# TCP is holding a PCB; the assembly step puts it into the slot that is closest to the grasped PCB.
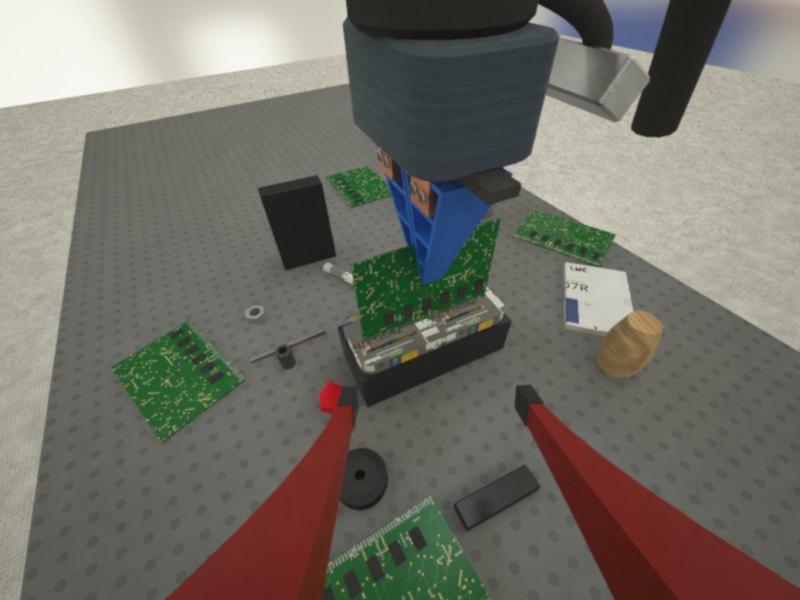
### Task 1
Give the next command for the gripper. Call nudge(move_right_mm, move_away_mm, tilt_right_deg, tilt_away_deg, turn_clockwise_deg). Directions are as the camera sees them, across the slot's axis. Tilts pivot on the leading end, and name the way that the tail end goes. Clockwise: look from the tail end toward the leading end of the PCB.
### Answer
nudge(0.0, 0.0, 0, 0, 0)
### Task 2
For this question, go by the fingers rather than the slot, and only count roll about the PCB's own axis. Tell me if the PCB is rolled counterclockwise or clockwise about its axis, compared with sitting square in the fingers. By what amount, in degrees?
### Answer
0°
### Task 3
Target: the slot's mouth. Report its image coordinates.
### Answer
[426, 328]
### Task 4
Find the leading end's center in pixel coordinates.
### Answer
[426, 317]
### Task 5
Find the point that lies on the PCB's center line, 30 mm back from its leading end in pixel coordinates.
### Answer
[428, 287]
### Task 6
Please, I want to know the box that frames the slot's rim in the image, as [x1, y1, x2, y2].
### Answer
[366, 306, 481, 352]
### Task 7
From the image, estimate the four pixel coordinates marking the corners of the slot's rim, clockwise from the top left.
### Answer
[366, 350], [479, 306], [481, 308], [367, 352]
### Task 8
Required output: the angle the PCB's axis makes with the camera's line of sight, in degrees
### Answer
41°
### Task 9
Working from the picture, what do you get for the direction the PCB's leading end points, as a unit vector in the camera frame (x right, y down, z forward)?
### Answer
[0.03, 0.70, 0.72]
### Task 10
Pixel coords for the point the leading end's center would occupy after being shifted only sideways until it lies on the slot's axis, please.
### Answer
[426, 317]
